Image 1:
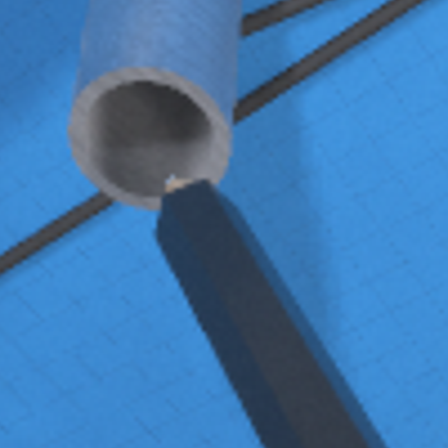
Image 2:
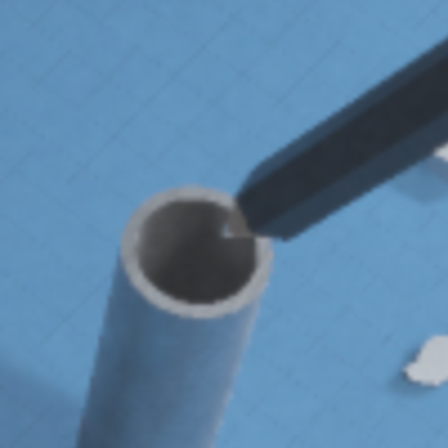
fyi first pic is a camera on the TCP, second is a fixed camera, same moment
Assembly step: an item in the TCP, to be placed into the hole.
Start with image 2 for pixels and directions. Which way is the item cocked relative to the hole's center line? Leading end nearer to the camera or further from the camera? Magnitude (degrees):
further, 7°
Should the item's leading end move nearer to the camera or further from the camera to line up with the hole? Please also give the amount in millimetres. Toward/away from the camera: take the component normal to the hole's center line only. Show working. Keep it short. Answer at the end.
Image 2: leading end at (225, 233), hole at (196, 251)
Image 1: leading end at (173, 181), hole at (149, 141)
Let g be the gap along the axis, d the offset away from image 2's camera, and s the offset to the right in image 2
s ≈ 3.2 mm
In image 2 it looks 3.3 mm out along the axis: 0.52 g + 0.85 d - 0.01 s = 3.3
In image 1 it looks 4.3 mm out along the axis: 0.57 g - 0.3 d - 0.77 s = 4.3
Solving: g = 10.5 mm, d = -2.5 mm
=> further, 2.5 mm
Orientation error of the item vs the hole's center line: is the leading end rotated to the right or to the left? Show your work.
Leading end at (225, 233)
50 mm back along its center line: (414, 112)
If it were straight, that would be at (287, 18)
The difference has a component of 148.1 px to the right
At about 8.47 px/mm, that's 148.1 / 8.47 = 17.5 mm
Its tail end leans asin(17.5 / 50) = 20° that way, so its leading end points to the left
=> left
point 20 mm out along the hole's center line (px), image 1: (137, 236)
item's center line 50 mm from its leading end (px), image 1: (271, 355)
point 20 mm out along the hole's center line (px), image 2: (217, 174)
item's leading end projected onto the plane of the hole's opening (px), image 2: (214, 272)
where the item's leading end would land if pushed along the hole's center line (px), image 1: (178, 132)
